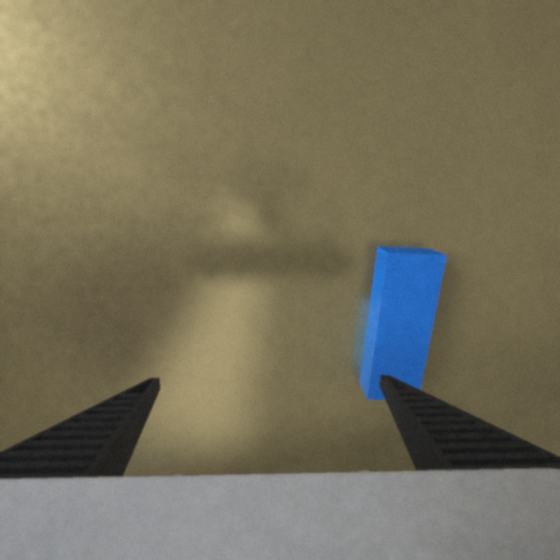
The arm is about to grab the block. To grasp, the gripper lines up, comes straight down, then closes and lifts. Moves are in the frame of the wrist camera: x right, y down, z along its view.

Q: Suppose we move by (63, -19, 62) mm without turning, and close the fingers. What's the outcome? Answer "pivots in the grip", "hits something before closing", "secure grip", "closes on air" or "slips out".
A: secure grip

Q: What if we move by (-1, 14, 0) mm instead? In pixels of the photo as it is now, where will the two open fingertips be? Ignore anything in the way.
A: (158, 423) and (378, 419)

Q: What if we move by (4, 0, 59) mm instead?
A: (207, 347) and (353, 346)
